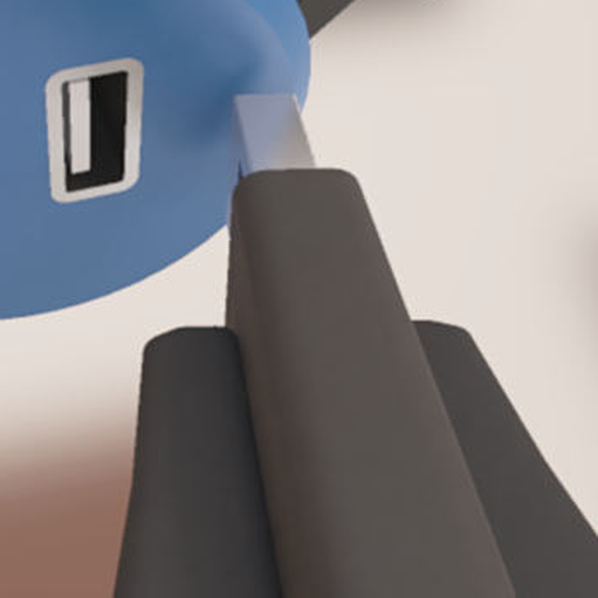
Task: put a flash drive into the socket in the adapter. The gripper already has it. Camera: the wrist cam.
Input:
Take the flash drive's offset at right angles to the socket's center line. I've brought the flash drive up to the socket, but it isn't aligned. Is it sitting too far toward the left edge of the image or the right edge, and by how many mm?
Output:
The right edge, 10.4 mm
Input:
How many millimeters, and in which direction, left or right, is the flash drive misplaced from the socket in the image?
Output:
10.4 mm, right
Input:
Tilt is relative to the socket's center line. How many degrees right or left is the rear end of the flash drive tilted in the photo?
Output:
9° left.
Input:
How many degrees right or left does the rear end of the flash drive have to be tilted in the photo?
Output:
9° right.
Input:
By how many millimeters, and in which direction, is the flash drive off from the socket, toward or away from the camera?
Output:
6.9 mm away from the camera
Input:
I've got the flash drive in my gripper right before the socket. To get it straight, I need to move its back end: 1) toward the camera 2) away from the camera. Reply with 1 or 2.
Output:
2
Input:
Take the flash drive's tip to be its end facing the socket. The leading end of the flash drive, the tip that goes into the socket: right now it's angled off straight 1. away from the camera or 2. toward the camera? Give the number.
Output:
1
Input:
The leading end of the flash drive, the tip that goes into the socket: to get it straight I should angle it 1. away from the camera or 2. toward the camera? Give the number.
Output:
2
